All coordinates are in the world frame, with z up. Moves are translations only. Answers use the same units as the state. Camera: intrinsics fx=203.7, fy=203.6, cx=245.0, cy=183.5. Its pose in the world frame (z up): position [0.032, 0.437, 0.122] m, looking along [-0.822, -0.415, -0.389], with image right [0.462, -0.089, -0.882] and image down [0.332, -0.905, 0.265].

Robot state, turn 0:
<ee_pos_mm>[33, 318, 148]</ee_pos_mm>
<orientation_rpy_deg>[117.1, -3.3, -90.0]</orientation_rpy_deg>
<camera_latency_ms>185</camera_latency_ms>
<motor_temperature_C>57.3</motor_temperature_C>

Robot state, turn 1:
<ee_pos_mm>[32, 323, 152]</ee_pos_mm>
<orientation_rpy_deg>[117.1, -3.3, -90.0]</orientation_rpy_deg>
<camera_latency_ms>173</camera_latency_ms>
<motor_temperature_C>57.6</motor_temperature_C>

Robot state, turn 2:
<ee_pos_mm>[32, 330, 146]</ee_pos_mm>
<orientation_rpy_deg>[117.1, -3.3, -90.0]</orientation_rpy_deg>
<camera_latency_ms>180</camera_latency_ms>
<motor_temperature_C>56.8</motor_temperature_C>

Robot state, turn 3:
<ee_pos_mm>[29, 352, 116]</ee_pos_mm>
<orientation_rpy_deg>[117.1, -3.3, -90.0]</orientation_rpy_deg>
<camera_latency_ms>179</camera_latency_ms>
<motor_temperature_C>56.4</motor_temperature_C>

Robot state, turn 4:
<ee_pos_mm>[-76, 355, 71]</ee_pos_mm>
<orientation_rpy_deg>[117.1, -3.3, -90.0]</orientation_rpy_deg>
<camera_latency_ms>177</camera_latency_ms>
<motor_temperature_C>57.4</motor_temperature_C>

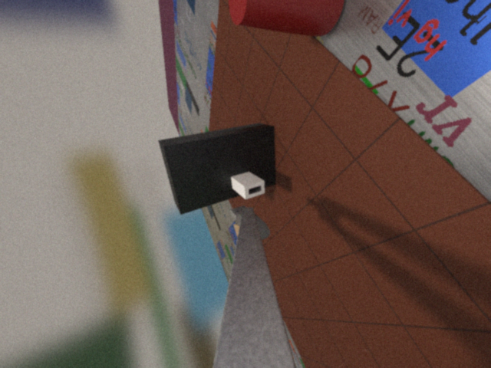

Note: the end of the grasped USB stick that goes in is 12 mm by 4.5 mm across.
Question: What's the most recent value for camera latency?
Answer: 177 ms
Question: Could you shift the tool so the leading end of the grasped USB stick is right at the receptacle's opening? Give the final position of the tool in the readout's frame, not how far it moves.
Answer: [-98, 354, 43]
